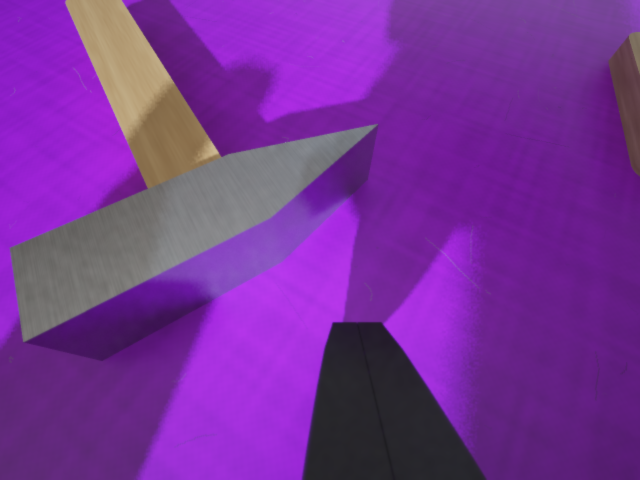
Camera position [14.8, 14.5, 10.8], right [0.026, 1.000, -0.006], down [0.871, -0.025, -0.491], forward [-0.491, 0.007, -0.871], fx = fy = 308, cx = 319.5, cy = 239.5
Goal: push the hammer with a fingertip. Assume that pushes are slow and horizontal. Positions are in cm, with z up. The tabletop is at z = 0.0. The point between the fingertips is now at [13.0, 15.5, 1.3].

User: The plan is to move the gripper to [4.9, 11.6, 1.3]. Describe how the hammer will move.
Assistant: It slides, and turns counterclockwise by about 45° (seen from above).
